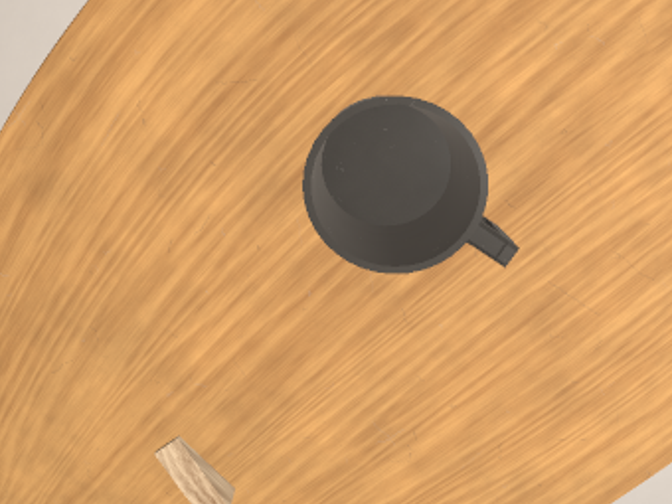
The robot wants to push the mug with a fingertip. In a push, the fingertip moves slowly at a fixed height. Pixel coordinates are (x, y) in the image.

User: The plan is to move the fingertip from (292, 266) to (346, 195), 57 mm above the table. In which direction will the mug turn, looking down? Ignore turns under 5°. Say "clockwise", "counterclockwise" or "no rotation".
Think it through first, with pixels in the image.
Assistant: In the image, it goes mostly up.
The center of mass is at (400, 178). Projected to the push's height, it's at (404, 186).
The push's line passes left of the center of mass.
Pushing up, left of the center of mass, turns it clockwise.
Answer: clockwise
